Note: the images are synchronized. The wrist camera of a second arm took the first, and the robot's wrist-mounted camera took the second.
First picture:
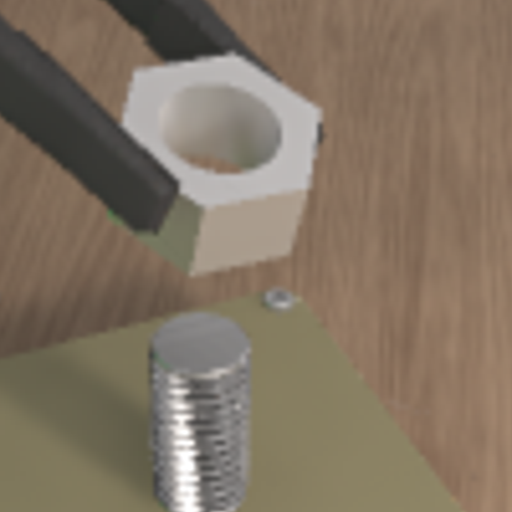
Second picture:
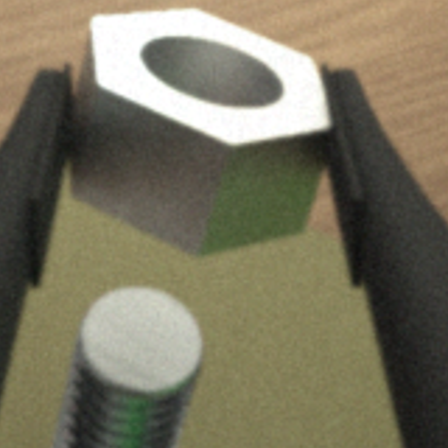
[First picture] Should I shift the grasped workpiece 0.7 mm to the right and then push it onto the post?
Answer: No. That move goes the wrong way. Swing the grasped workpiece's upper end 8.2° to the left and 12.8° away from the viewer, pivoting on its lower end. Shift the grasped workpiece 0.7 mm to the left. Then push it straight on.
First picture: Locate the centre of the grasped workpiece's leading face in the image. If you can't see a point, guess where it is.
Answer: (205, 198)
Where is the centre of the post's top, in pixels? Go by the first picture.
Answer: (200, 342)
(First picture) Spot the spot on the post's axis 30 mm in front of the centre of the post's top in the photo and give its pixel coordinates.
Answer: (200, 174)
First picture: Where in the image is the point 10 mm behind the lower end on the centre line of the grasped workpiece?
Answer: (216, 147)
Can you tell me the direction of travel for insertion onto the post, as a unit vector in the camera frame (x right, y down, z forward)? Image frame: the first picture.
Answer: [0.01, 0.72, 0.69]
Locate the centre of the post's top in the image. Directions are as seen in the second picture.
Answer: (142, 337)
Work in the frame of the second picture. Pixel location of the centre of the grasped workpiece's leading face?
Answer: (180, 178)
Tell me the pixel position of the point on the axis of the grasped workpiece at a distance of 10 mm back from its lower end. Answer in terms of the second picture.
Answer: (203, 99)
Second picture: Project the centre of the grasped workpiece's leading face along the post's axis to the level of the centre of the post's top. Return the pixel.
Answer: (140, 331)
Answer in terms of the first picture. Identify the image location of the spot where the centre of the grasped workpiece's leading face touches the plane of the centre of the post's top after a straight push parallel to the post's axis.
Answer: (204, 343)
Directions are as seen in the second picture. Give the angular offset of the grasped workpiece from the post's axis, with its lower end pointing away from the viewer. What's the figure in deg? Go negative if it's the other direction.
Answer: -15.1
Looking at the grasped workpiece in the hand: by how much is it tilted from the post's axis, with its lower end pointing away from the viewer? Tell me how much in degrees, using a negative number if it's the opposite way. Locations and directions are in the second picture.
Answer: -15.1
